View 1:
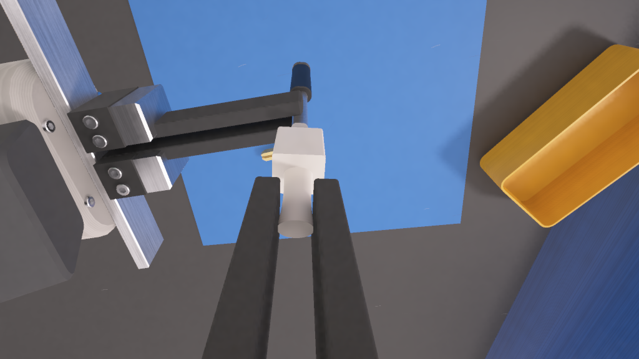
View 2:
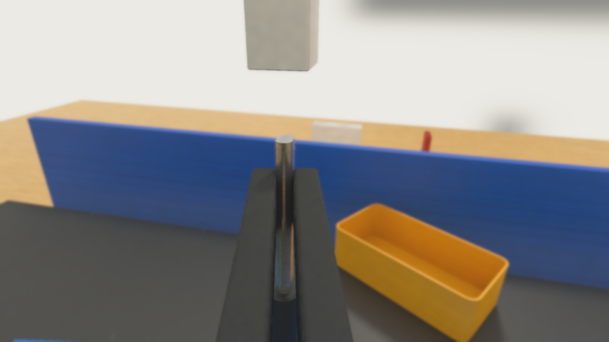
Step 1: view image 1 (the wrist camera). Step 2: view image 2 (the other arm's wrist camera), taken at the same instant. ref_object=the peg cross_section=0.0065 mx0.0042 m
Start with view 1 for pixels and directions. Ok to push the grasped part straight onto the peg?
Yes. It's lined up and straight, so slide it straight on.
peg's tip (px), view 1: (299, 127)
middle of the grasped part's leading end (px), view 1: (299, 144)
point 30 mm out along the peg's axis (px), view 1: (298, 161)
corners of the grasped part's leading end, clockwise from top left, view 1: (277, 126), (322, 128), (320, 162), (277, 161)
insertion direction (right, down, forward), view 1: [-0.03, -0.48, 0.88]
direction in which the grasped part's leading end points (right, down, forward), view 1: [-0.02, -0.47, 0.88]
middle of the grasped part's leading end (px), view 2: (285, 66)
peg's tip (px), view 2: (285, 138)
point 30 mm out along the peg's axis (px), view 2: (285, 1)
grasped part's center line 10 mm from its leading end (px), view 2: (284, 17)
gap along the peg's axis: 16.9 mm
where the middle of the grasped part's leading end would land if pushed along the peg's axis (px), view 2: (284, 138)
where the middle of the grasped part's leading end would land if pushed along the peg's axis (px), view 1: (300, 127)
